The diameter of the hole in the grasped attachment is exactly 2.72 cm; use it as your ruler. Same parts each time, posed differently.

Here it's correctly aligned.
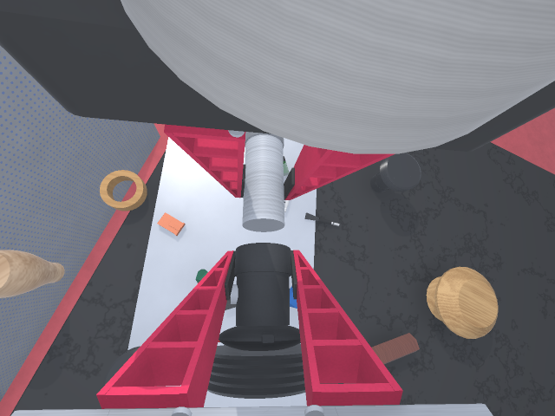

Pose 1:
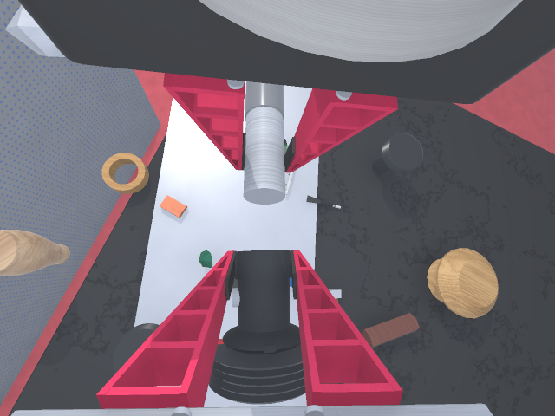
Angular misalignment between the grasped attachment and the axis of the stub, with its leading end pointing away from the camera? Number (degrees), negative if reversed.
-9
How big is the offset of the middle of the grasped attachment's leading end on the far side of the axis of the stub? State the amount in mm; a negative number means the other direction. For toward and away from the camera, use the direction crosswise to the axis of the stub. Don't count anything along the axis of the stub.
4
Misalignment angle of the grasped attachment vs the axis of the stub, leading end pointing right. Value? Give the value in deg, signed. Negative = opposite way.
-1
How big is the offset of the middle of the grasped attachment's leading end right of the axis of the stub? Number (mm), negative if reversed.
-1
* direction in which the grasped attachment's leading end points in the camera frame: [-0.03, -0.98, 0.19]

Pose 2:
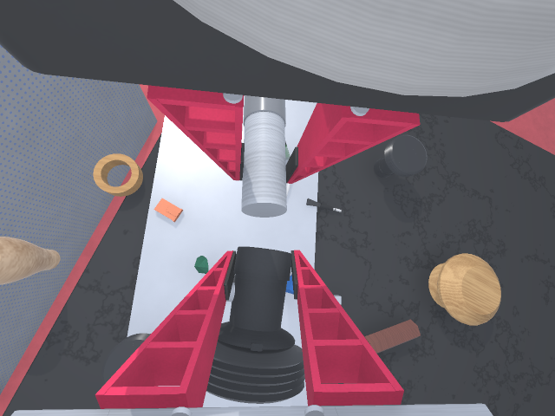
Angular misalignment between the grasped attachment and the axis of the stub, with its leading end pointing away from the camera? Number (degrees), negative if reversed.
-6
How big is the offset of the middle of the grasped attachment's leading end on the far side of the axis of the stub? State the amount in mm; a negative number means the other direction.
12
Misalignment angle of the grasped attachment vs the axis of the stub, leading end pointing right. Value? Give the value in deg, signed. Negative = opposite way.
8
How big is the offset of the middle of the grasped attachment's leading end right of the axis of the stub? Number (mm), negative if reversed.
1
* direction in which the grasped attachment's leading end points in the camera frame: [0.12, -0.96, 0.24]

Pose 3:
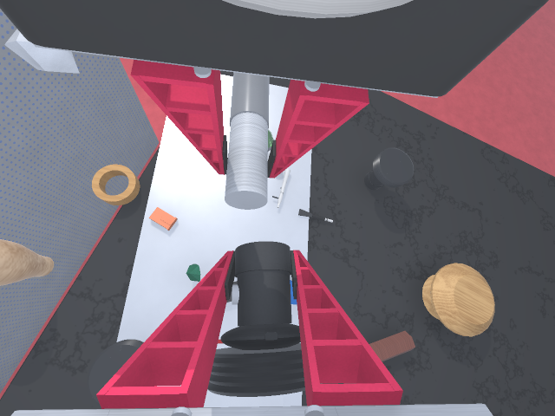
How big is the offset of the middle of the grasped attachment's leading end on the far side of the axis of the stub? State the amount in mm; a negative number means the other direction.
7
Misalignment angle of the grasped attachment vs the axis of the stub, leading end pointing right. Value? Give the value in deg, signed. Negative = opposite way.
-2
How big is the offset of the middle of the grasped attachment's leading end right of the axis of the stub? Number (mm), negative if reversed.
10
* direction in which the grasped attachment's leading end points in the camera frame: [-0.05, -0.91, 0.41]

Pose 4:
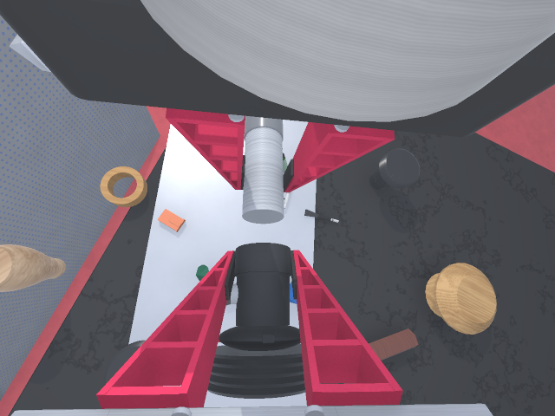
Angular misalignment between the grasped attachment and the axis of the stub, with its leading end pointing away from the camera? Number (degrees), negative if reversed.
0
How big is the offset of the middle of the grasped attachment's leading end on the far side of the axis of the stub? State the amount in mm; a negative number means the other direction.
0
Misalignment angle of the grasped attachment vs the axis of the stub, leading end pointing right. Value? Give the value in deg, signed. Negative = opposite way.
0
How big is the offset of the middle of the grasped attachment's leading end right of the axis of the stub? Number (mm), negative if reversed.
0
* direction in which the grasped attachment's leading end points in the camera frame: [-0.01, -0.92, 0.38]

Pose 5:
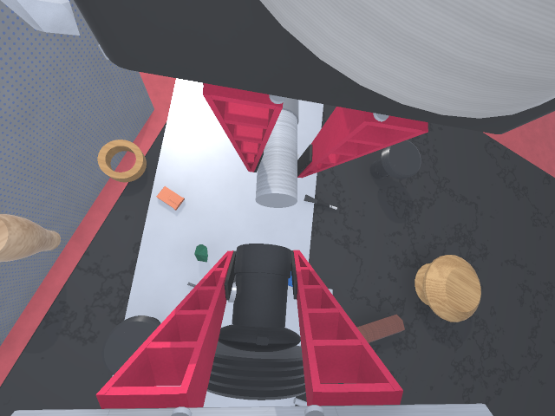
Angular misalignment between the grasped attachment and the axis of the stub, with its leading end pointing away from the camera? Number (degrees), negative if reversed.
2
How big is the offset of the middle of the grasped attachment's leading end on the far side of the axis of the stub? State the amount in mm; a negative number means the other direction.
2
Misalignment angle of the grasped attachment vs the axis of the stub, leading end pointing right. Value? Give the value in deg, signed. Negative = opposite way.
2
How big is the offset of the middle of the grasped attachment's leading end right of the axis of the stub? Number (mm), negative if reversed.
-6
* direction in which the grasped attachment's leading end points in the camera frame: [0.06, -0.93, 0.36]

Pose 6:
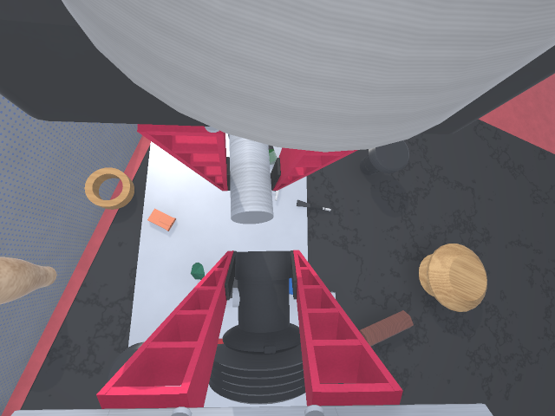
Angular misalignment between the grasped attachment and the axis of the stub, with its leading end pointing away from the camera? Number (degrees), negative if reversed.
-10
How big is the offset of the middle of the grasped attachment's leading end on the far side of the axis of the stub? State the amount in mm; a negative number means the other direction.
1
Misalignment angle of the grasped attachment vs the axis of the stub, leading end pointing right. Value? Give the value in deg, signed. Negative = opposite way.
3
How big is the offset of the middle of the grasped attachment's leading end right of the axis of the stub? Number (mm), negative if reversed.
5
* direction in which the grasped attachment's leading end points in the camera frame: [-0.02, -0.99, 0.17]

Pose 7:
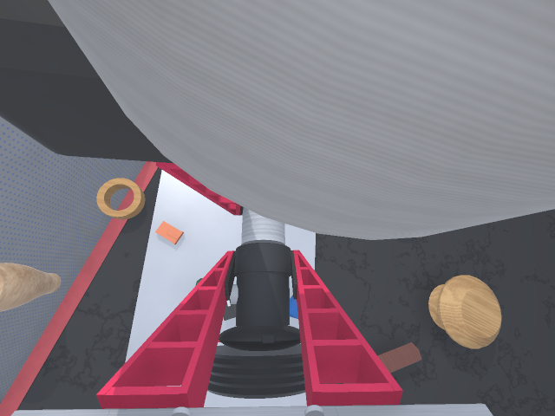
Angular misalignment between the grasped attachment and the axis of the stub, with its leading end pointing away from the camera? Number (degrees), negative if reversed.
0
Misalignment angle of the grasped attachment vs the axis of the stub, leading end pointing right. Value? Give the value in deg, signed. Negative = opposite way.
0
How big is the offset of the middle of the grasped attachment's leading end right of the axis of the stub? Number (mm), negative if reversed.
0
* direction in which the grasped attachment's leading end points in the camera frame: [-0.01, -0.92, 0.38]
